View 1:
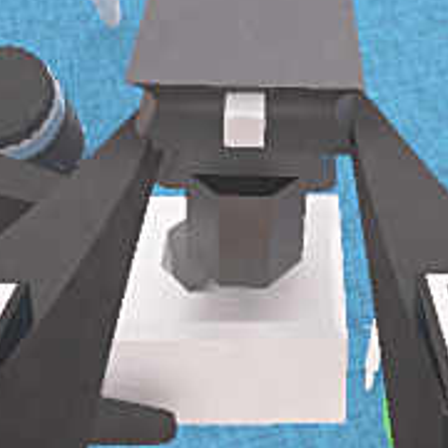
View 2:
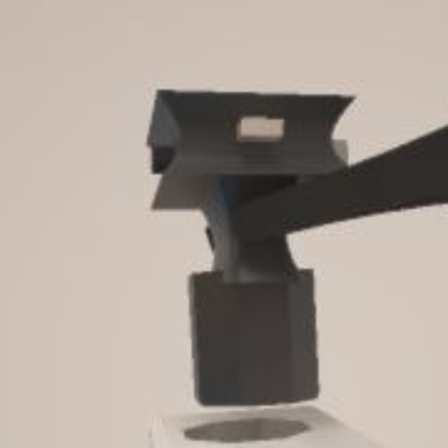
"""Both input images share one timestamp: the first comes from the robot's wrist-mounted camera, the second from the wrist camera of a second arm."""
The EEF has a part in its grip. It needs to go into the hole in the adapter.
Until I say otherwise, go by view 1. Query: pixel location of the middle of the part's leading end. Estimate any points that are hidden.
[245, 243]
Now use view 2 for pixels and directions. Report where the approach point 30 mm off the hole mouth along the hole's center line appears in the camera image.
[239, 277]
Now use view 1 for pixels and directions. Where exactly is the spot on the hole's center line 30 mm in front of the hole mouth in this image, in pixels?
[208, 144]
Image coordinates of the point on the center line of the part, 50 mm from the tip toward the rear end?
[248, 54]
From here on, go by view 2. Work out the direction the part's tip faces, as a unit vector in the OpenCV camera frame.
[0.05, 1.00, 0.08]
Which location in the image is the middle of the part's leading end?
[256, 401]
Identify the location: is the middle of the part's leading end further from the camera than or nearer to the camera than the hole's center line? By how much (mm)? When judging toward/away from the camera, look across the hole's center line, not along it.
further, 7.0 mm
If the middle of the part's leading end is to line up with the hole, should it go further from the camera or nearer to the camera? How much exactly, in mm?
nearer, 7.0 mm
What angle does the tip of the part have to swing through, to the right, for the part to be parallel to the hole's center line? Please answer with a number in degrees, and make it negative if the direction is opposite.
-0.3
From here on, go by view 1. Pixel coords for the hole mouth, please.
[218, 247]
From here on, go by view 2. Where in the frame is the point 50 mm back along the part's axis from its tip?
[243, 154]
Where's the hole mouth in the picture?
[246, 429]
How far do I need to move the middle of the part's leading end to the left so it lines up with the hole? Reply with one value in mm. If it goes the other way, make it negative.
+2.3
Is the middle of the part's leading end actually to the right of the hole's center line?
yes
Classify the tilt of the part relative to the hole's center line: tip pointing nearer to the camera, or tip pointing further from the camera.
nearer
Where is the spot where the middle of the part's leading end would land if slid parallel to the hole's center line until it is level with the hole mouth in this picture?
[257, 423]
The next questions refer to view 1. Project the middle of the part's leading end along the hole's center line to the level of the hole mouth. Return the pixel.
[246, 258]
